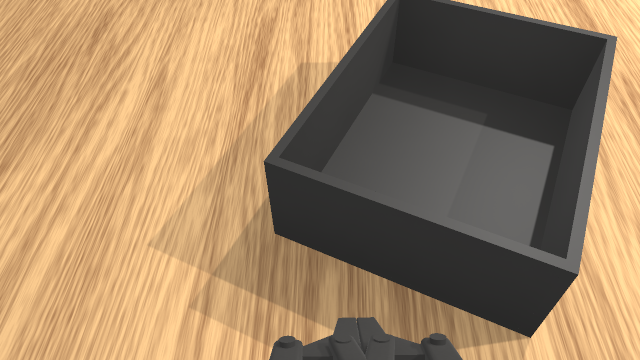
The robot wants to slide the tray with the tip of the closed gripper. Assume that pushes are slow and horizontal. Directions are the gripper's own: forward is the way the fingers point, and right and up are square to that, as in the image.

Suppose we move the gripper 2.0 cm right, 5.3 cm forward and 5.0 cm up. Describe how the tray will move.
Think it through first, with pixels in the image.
The push goes from [356, 339] to [393, 168].
In the image, it goes mostly up.
The center of mass is at [448, 142]. Projected to the push's height, it's at [452, 128].
The push's line passes left of the center of mass.
Pushing up, left of the center of mass, turns it clockwise.
Answer: It slides, and turns clockwise by about 10° (seen from above).
